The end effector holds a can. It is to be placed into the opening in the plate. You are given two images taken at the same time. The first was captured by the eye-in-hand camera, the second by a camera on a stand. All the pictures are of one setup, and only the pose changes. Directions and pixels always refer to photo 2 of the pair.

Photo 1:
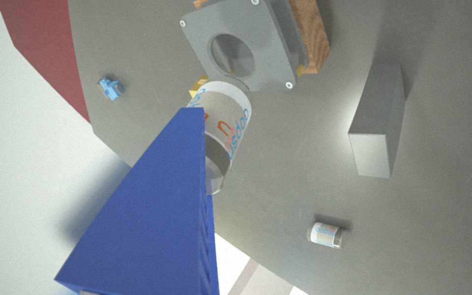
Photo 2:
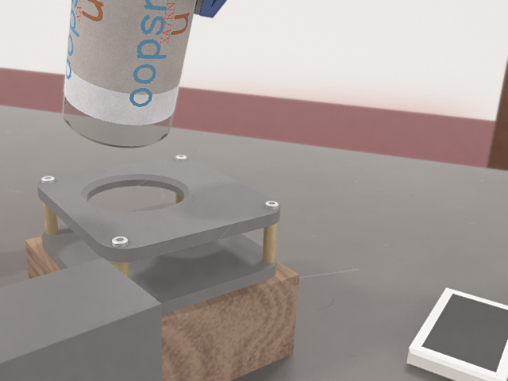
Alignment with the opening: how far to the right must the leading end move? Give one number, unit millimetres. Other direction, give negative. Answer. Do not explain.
6.1

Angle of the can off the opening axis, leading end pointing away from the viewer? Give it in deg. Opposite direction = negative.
15

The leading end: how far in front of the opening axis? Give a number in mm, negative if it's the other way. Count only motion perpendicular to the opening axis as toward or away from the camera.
17.6
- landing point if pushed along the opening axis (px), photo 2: (120, 208)
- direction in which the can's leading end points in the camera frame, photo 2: [-0.25, 0.81, 0.53]
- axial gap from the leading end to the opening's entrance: 32.5 mm

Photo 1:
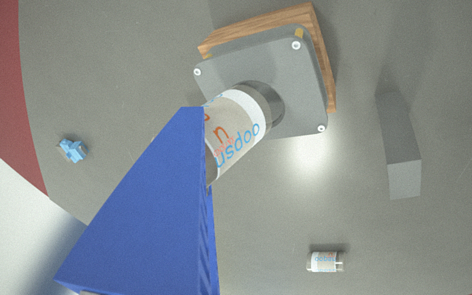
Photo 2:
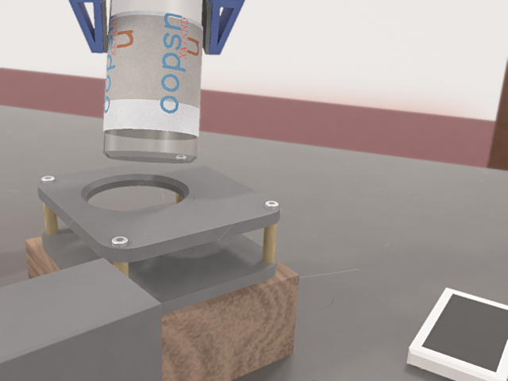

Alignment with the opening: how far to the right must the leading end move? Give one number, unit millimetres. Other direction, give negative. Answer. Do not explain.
-5.9

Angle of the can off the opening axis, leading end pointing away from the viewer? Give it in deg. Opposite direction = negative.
-21

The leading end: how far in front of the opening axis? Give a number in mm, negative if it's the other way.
-1.2
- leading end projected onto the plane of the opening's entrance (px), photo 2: (150, 189)
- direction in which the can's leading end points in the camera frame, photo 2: [-0.04, 1.00, -0.02]
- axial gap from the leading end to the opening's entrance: 12.5 mm
